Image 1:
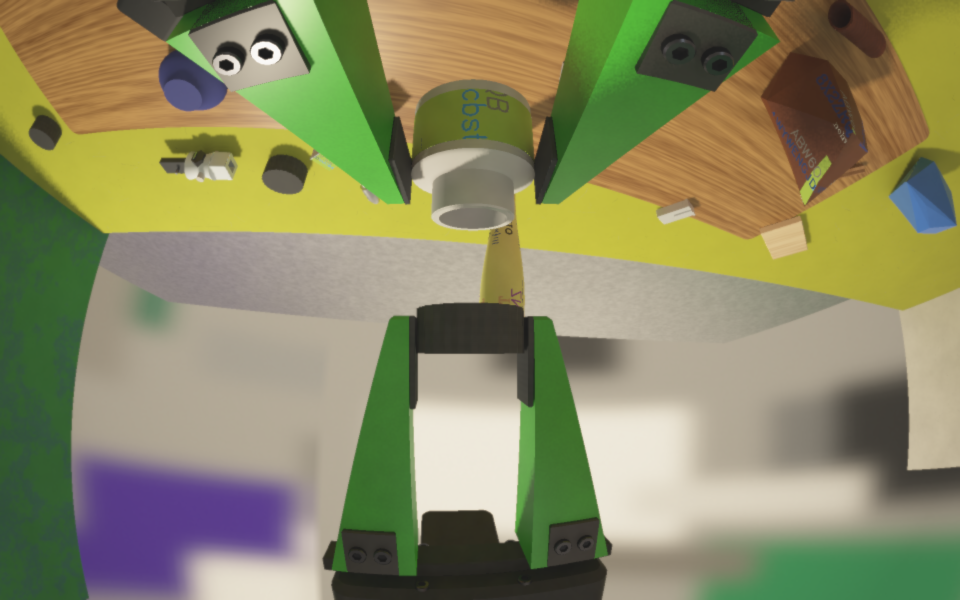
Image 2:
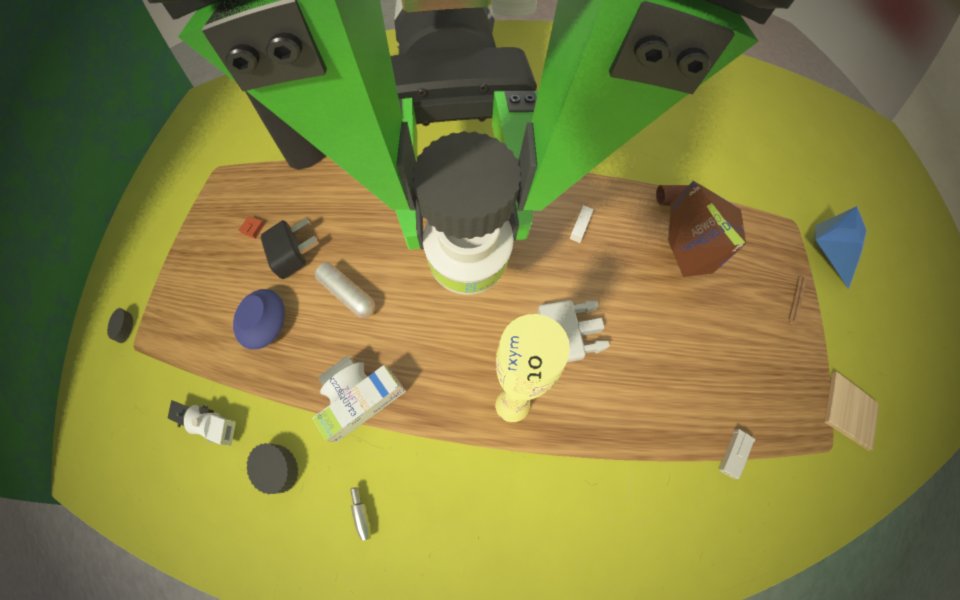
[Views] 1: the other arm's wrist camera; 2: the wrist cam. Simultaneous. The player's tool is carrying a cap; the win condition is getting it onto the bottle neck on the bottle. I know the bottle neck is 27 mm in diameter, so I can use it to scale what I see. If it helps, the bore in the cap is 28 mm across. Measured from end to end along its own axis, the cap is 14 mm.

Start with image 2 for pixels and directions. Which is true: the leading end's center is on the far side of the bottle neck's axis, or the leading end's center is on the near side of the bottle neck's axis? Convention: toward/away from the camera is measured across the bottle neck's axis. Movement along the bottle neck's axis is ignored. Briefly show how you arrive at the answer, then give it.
Image 2: leading end at (466, 194), bottle neck at (468, 223)
Image 1: leading end at (470, 309), bottle neck at (473, 219)
Let g be the gap along the axis, d the offset away from image 2's camera, and s the offset to the right in image 2
s ≈ -0.7 mm
In image 2 it looks 10.1 mm out along the axis: 0.41 g + 0.91 d + 0.01 s = 10.1
In image 1 it looks 28.3 mm out along the axis: 0.95 g - 0.31 d + 0.03 s = 28.3
Solving: g = 29.2 mm, d = -2.0 mm
Final answer: near side
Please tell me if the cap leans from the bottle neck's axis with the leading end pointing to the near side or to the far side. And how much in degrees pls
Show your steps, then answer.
Leading end at (466, 194)
10 mm back along its center line: (466, 178)
If it were straight, that would be at (466, 179)
The difference has a component of 1.4 px to the far side
At about 2.65 px/mm, that's 1.4 / 2.65 = 0.5 mm
Its back end leans asin(0.5 / 10) = 3° that way, so its leading end points to the near side
Final answer: near side, 3°
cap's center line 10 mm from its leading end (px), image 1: (470, 341)
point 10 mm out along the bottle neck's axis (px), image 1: (473, 249)
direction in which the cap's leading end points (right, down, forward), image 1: [0.00, -0.99, 0.14]
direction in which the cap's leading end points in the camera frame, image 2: [-0.02, 0.26, 0.97]
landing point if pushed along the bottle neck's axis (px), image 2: (466, 228)
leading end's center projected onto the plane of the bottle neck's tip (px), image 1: (470, 221)
